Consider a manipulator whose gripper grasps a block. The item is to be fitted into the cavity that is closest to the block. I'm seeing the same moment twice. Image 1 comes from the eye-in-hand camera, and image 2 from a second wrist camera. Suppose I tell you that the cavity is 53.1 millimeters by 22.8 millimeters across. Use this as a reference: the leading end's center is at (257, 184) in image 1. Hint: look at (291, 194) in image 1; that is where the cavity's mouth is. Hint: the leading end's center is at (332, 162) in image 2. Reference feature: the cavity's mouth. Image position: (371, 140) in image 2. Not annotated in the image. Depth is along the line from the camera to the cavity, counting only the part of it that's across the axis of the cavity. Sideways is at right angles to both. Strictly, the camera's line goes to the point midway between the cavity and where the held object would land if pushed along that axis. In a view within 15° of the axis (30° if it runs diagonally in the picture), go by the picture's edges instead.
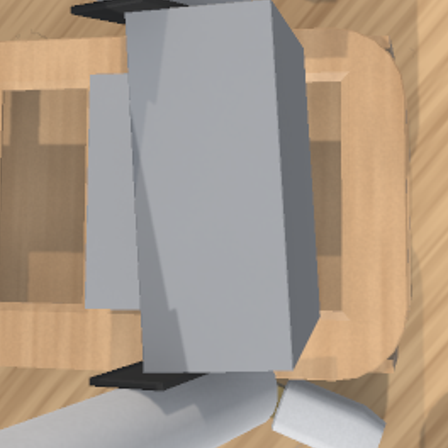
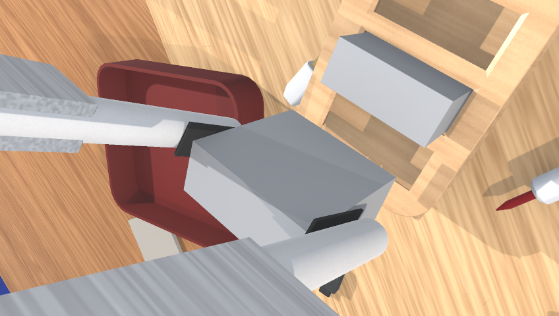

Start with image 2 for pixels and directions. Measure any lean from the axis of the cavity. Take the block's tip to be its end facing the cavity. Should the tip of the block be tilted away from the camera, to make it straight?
Yes
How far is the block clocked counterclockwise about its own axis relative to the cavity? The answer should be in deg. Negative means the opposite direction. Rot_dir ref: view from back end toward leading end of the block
+3
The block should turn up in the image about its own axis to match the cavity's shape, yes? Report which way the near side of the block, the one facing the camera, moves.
No
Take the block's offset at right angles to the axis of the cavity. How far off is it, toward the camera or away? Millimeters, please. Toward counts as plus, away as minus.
+1.2 mm
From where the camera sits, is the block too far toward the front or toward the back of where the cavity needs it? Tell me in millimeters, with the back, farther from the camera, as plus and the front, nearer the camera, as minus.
-1.2 mm
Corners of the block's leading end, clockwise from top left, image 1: (196, 57), (303, 48), (320, 315), (211, 319)
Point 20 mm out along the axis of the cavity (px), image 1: (278, 190)
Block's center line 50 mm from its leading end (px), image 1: (210, 186)
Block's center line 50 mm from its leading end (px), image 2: (245, 206)
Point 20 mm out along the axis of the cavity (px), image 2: (352, 152)
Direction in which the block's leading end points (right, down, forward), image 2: [0.64, -0.27, 0.72]
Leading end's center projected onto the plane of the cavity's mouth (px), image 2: (373, 139)
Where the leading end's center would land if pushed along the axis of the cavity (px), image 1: (286, 193)
